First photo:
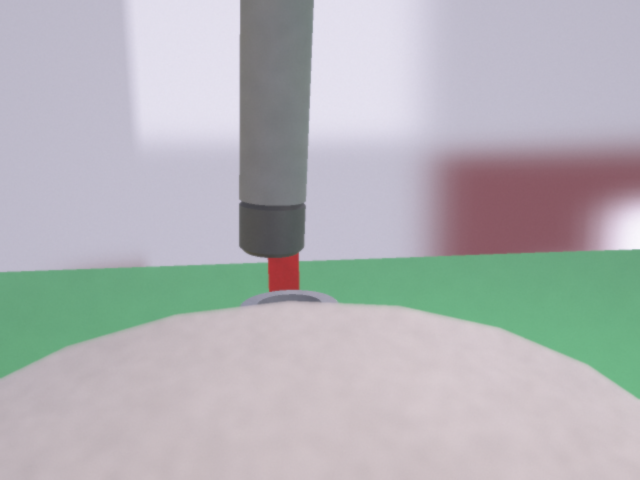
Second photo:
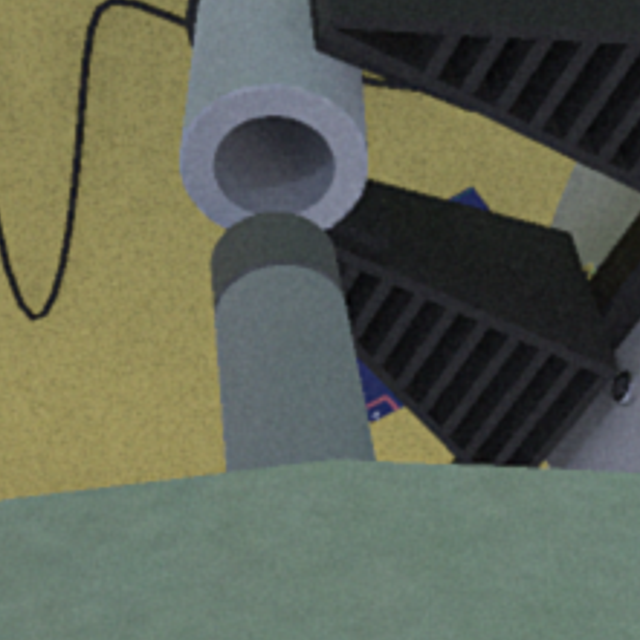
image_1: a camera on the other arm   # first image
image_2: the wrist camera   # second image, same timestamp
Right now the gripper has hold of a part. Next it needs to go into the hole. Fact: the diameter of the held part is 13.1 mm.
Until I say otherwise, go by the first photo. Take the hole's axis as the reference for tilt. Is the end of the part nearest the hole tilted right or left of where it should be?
left
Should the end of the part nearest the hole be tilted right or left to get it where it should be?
right
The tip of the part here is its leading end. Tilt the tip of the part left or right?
Right
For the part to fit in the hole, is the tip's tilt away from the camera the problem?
Yes
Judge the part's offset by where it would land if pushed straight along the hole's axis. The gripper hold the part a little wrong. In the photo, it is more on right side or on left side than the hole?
Left side
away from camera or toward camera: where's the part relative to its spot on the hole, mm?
toward camera, 1.4 mm
